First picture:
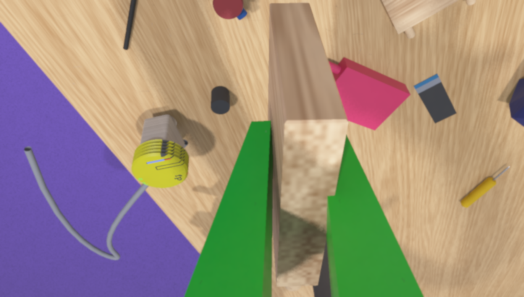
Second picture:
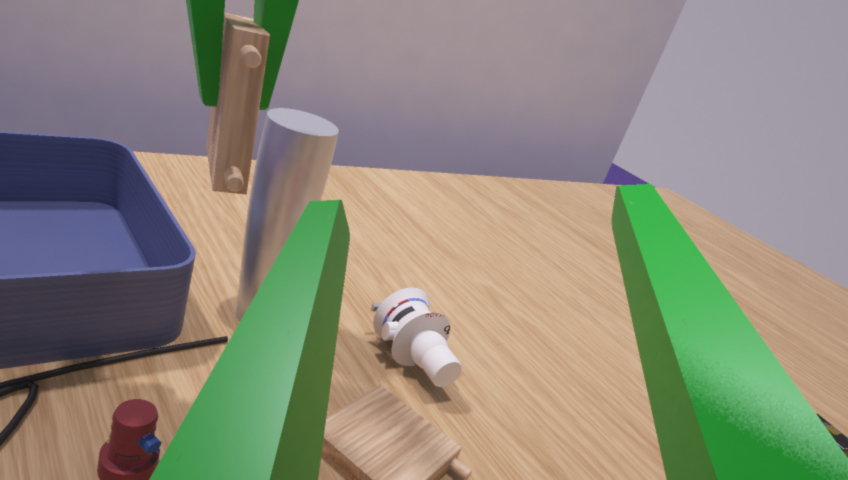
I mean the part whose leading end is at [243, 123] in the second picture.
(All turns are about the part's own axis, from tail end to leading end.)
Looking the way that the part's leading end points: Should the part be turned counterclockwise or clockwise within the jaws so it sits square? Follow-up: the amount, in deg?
Clockwise, 4°
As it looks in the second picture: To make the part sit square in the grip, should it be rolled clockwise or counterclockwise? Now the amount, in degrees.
Counterclockwise, 4°
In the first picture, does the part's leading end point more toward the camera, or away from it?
Away
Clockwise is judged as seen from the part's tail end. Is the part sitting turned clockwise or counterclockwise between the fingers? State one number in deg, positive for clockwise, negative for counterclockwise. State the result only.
-4
